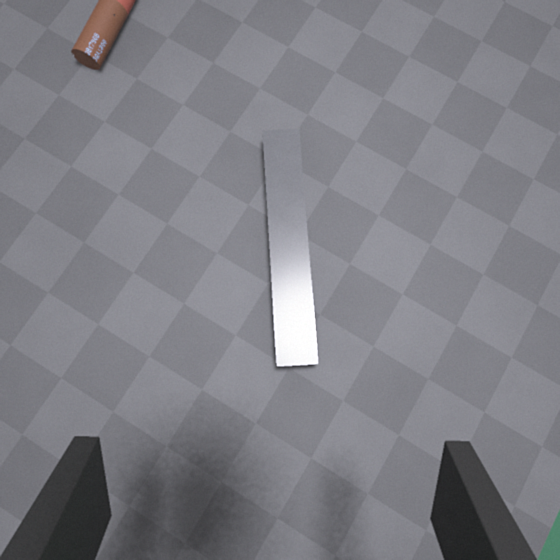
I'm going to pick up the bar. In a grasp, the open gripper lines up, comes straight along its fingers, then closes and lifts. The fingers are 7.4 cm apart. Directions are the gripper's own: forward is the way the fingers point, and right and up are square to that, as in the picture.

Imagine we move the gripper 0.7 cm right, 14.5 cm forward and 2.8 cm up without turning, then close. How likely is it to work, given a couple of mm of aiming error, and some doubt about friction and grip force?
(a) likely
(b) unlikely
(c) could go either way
b

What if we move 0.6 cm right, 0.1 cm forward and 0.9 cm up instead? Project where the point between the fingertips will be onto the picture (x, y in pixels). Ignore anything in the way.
[297, 444]
